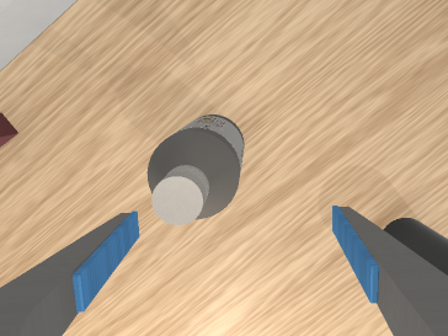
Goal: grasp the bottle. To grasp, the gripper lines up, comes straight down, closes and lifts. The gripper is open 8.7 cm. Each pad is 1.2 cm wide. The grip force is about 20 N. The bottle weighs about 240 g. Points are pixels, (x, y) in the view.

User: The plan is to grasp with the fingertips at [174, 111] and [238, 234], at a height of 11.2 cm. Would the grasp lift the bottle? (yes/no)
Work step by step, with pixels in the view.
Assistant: Way in: clear.
The fingers overlap it by 2.1 cm from their tips.
They meet a corner or a slope.
That's too steep for friction to hold.
Answer: no
